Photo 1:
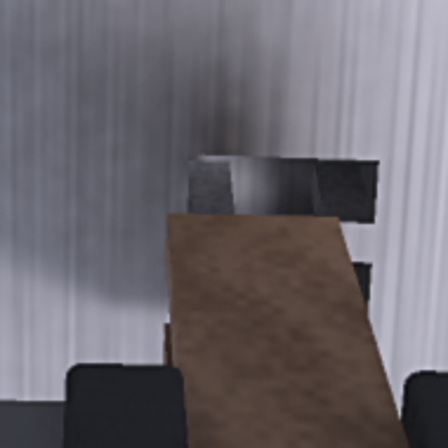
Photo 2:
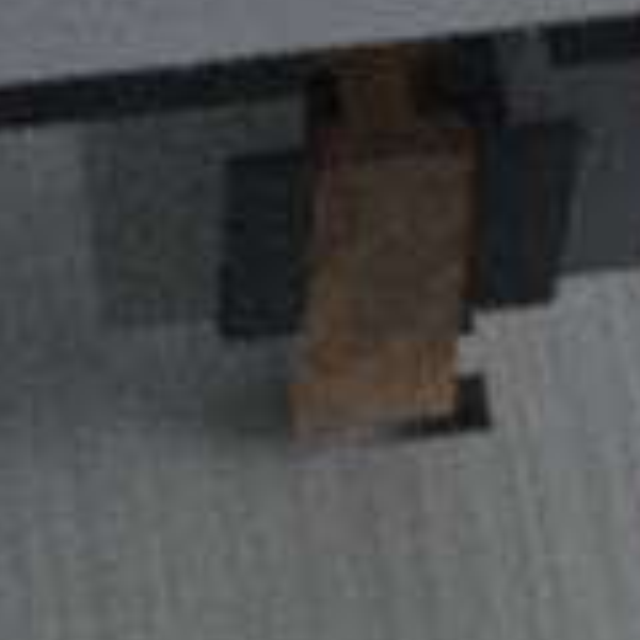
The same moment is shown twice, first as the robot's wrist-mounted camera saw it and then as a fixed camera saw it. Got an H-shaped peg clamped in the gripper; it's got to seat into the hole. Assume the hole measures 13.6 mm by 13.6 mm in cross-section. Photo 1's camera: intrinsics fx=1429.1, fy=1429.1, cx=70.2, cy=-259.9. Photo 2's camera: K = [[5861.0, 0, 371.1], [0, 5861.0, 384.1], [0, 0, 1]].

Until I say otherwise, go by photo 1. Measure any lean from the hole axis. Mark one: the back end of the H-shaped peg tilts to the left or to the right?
right
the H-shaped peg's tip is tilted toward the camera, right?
no
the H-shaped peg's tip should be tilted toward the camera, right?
yes
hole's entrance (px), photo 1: (279, 240)
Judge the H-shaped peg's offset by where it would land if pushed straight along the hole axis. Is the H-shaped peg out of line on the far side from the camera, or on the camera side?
On the far side from the camera, 0.9 mm.
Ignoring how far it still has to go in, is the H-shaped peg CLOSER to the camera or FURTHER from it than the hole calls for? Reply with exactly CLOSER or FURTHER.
FURTHER
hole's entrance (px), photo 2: (393, 363)
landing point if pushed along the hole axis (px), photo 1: (244, 254)
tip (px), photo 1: (249, 292)
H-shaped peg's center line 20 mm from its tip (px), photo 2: (370, 212)
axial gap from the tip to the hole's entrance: 4.5 mm
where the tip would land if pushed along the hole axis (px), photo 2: (363, 382)
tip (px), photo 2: (363, 356)
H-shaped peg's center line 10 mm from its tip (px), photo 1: (264, 382)
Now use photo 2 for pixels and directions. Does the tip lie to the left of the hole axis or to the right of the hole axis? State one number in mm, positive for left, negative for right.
2.2
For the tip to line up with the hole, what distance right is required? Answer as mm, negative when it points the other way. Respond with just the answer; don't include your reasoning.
2.2
